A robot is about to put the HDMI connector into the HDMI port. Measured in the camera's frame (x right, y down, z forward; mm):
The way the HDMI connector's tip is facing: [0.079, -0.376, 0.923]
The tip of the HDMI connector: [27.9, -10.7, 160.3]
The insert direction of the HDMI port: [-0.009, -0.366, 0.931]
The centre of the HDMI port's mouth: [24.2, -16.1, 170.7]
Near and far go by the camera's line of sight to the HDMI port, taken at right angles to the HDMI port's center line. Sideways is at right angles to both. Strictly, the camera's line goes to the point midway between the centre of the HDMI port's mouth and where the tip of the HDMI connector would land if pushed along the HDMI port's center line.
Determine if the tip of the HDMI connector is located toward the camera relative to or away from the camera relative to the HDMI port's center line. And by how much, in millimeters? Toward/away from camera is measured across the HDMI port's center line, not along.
Away, 2.9 mm
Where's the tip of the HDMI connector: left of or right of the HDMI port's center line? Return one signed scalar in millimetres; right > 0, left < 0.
2.5
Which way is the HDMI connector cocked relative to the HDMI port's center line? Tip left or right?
Right
